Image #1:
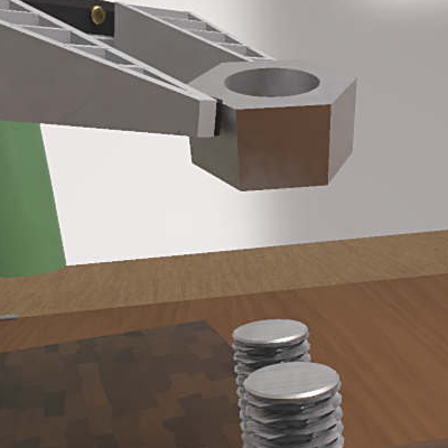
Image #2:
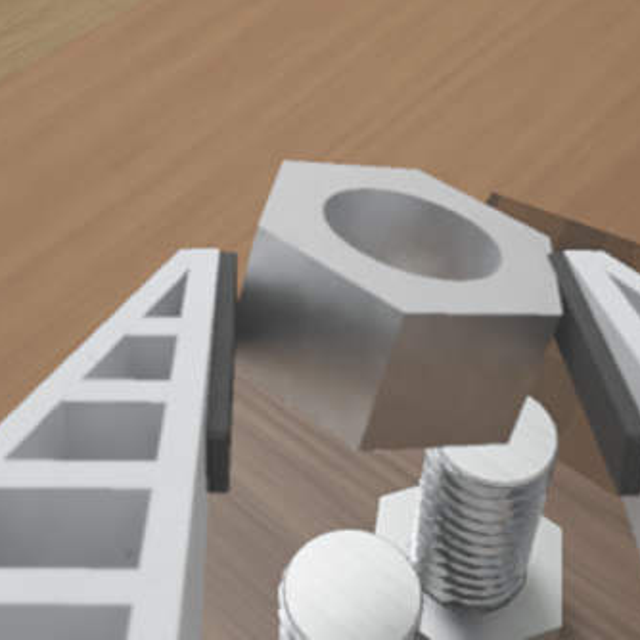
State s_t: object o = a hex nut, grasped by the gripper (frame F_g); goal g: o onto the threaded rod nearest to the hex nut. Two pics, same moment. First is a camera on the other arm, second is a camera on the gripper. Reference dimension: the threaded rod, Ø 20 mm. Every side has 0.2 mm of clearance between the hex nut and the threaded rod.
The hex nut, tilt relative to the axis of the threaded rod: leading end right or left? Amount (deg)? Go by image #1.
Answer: Left, 2.9°
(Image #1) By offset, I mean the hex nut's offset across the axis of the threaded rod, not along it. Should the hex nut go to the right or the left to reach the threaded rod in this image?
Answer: The left
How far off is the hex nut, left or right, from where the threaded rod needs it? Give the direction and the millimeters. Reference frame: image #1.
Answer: 4 mm right
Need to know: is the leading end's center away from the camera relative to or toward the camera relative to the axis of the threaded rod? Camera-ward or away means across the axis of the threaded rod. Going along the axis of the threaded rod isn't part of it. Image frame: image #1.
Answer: Toward
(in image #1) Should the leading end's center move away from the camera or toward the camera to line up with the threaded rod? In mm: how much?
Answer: Away, 4 mm
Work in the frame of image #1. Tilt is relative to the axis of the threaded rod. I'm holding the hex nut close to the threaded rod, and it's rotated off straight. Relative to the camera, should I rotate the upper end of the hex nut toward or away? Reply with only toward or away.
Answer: away
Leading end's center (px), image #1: [273, 158]
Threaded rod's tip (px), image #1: [269, 329]
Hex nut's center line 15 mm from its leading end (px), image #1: [272, 91]
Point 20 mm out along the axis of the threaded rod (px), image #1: [263, 250]
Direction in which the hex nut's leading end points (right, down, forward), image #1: [0.00, 0.78, 0.62]
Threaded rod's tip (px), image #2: [352, 590]
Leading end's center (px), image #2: [369, 359]
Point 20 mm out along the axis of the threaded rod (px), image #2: [361, 506]
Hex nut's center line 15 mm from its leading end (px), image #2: [407, 247]
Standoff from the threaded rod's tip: 41 mm
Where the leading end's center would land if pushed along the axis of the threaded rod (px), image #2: [350, 553]
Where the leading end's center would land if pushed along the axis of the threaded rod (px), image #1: [286, 332]
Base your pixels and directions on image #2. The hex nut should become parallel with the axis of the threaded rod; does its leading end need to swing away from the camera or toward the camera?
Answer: Away
